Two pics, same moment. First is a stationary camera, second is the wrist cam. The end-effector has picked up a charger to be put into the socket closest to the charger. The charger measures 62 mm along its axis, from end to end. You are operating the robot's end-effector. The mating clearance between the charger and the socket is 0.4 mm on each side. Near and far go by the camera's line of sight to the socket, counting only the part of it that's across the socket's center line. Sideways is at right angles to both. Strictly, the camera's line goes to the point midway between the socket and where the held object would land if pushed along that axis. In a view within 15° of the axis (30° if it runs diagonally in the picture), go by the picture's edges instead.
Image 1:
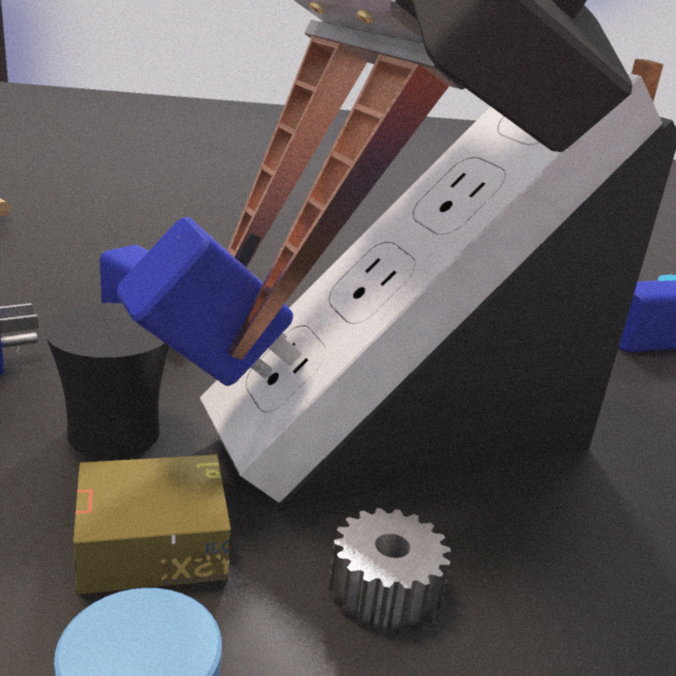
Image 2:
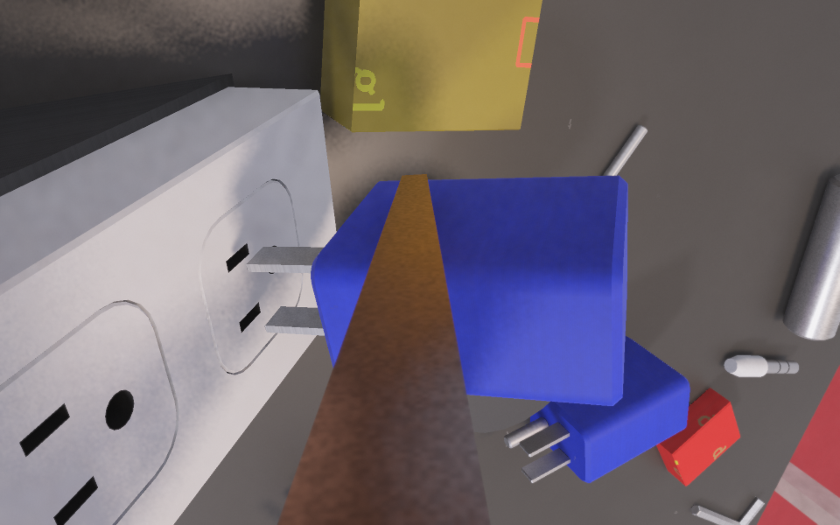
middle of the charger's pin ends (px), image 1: (278, 361)
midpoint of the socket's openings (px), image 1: (284, 367)
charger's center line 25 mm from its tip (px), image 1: (234, 325)
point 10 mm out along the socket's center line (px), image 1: (267, 352)
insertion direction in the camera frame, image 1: [0.58, 0.56, 0.59]
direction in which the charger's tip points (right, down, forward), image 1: [0.56, 0.50, 0.66]
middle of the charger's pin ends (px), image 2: (276, 275)
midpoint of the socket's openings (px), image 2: (258, 274)
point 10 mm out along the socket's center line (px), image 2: (306, 280)
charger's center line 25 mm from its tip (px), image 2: (403, 278)
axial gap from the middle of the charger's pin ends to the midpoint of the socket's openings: 4 mm
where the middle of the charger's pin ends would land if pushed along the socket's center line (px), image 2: (256, 272)
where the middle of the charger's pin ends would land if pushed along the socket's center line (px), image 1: (286, 367)
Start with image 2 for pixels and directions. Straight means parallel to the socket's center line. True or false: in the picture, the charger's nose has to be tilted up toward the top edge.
True
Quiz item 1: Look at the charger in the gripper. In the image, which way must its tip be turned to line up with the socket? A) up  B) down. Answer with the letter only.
A
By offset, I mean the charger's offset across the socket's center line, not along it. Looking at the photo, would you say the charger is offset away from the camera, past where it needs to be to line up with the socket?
No
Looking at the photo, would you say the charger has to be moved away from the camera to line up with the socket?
Yes
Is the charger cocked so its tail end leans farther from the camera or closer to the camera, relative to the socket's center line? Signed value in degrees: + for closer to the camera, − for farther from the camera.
2
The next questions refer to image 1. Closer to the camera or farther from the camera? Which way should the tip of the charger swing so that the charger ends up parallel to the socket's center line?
closer
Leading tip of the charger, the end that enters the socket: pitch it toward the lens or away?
Toward the lens
